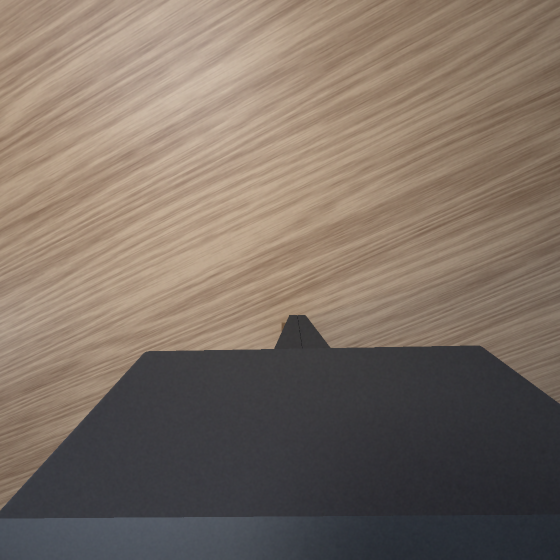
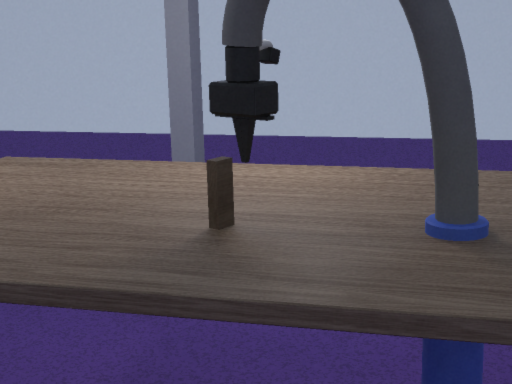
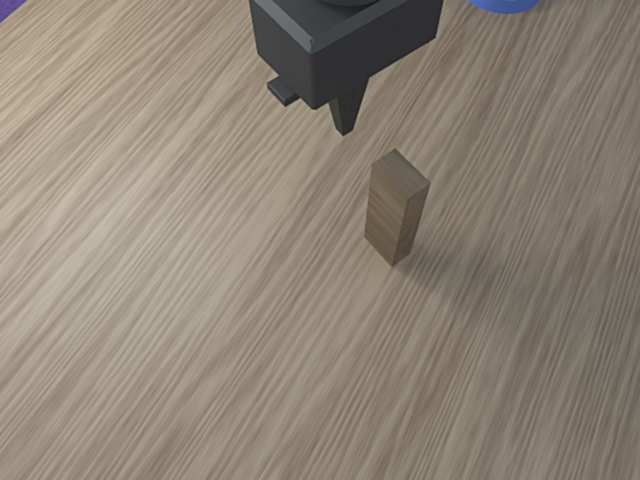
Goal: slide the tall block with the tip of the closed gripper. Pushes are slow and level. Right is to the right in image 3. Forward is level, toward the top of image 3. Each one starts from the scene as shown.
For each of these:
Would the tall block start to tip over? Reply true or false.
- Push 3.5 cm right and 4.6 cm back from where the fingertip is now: true
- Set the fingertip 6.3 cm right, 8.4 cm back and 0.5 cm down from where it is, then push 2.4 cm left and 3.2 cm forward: true
